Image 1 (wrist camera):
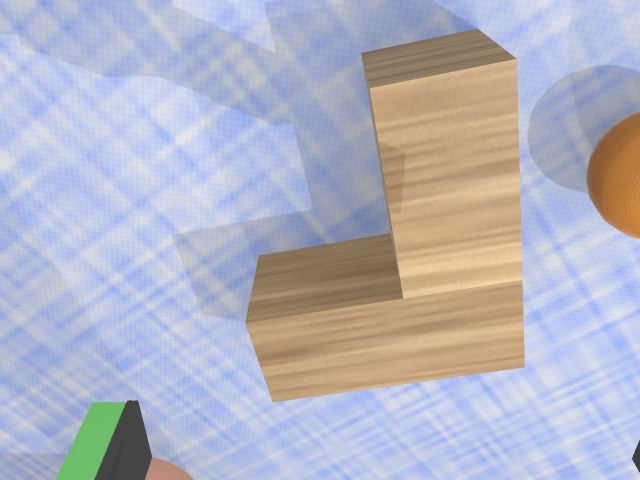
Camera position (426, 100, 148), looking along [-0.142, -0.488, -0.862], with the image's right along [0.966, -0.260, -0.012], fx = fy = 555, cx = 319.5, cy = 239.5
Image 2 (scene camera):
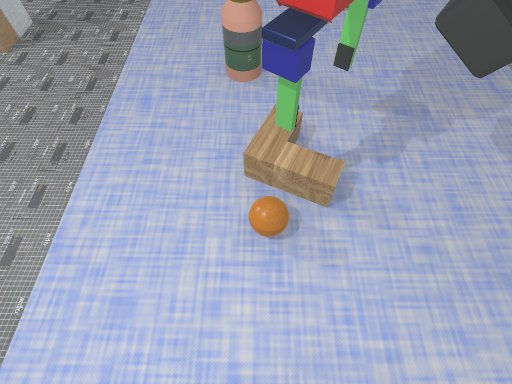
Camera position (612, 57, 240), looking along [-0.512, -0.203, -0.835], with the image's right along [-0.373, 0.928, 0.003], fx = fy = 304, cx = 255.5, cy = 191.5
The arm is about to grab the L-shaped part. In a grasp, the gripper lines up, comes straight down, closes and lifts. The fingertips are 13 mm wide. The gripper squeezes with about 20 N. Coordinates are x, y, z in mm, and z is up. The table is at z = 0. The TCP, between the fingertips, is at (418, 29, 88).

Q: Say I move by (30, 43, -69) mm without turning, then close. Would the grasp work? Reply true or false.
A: false

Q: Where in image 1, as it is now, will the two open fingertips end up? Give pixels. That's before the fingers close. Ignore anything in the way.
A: (280, 23) and (638, 20)

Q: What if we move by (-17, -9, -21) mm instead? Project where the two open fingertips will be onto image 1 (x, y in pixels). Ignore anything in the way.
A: (117, 388) and (502, 388)

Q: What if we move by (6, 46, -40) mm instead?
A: (134, 73) and (571, 70)
